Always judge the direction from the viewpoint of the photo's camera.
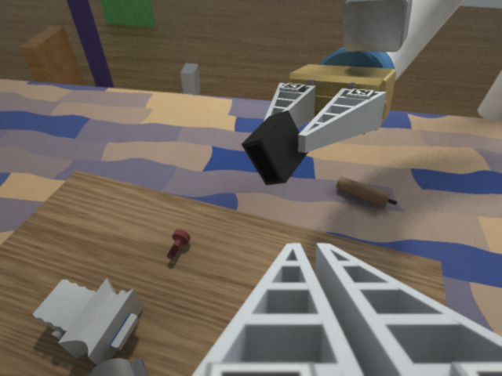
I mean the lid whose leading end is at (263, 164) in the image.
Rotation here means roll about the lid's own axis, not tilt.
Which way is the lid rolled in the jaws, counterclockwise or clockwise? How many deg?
counterclockwise, 24 deg

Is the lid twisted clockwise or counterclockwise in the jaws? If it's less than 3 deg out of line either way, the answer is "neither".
counterclockwise
